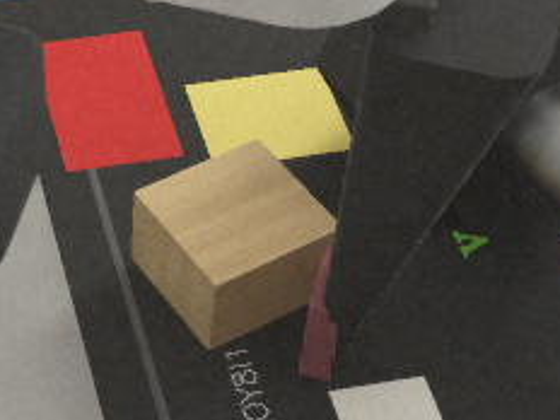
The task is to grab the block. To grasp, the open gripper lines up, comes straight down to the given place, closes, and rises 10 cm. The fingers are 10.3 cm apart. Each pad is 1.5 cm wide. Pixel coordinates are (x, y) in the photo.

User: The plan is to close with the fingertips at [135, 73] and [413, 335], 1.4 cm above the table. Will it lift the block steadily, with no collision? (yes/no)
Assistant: yes
